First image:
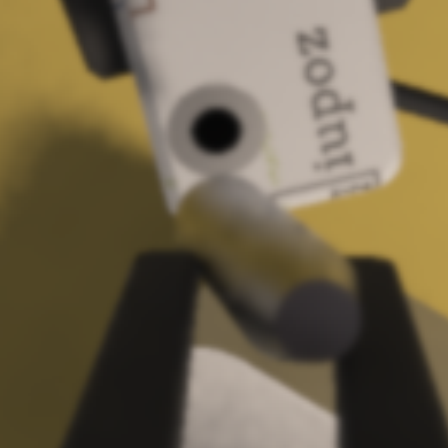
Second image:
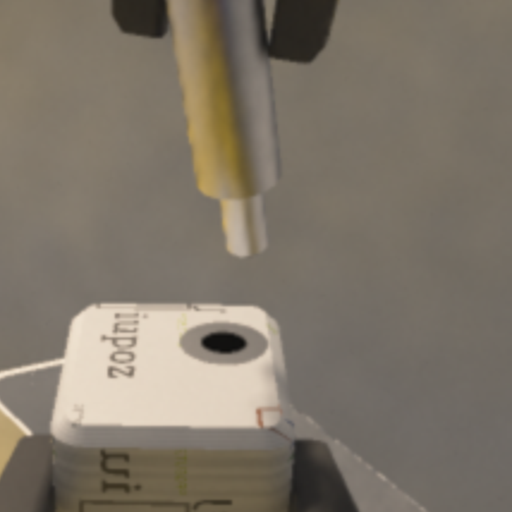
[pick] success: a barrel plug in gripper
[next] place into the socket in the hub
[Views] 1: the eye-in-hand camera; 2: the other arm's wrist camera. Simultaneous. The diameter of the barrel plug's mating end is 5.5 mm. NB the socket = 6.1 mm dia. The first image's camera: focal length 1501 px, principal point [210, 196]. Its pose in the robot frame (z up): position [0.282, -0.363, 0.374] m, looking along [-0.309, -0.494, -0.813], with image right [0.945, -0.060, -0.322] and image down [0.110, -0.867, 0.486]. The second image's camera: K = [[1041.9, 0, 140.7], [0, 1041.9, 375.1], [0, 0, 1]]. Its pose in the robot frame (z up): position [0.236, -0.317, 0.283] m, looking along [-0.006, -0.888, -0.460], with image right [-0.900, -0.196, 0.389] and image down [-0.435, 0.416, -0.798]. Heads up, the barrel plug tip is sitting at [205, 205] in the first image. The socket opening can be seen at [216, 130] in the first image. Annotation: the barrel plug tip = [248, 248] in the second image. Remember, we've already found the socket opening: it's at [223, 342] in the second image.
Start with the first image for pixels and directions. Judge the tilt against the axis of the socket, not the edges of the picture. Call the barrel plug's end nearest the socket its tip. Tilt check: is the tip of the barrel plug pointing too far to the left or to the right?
left

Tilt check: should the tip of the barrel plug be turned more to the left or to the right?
right

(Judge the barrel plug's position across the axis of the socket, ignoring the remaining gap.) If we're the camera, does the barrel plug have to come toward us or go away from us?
toward us

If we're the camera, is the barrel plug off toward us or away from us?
away from us

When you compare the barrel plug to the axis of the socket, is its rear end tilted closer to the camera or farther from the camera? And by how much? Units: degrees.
13.5° closer

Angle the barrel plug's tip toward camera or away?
toward
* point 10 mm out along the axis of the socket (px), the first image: [222, 164]
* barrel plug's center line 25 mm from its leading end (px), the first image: [249, 251]
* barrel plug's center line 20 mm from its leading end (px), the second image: [229, 109]
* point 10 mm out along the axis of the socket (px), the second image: [226, 273]
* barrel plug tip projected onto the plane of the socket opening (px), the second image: [243, 330]
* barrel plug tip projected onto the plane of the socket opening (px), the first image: [200, 163]

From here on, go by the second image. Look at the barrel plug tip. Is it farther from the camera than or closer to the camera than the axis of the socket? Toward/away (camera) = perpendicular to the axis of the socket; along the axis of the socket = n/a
farther
